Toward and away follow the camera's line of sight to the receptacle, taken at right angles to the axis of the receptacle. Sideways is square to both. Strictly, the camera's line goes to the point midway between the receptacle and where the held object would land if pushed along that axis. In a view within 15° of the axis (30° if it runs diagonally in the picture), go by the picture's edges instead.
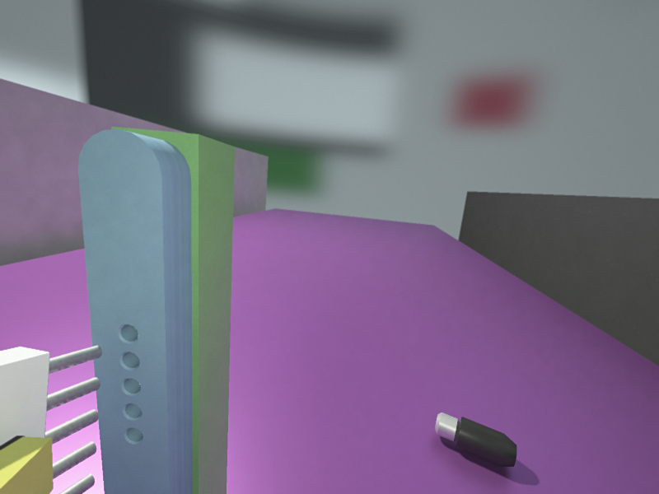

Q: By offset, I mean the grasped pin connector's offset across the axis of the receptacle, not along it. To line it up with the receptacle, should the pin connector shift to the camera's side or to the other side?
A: the camera's side
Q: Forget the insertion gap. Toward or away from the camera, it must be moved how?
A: Toward the camera
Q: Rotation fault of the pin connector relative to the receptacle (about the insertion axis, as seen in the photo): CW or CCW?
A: CCW
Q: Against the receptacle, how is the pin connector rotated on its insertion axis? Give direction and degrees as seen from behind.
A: Anticlockwise 5°
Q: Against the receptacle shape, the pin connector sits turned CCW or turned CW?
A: CCW
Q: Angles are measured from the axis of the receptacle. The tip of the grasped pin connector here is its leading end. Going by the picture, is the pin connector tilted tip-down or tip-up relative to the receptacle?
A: tip-down
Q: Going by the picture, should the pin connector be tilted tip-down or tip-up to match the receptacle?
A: tip-up
